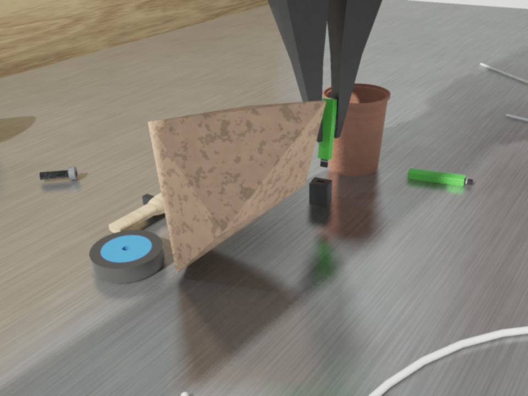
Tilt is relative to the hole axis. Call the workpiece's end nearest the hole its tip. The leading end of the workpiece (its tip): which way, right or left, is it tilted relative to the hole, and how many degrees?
Left, 4°

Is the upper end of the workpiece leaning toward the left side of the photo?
No

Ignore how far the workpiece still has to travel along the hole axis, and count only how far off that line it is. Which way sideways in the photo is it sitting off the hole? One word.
right

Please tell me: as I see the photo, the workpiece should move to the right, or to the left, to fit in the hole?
To the left

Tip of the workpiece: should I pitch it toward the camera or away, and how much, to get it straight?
Away, 11°
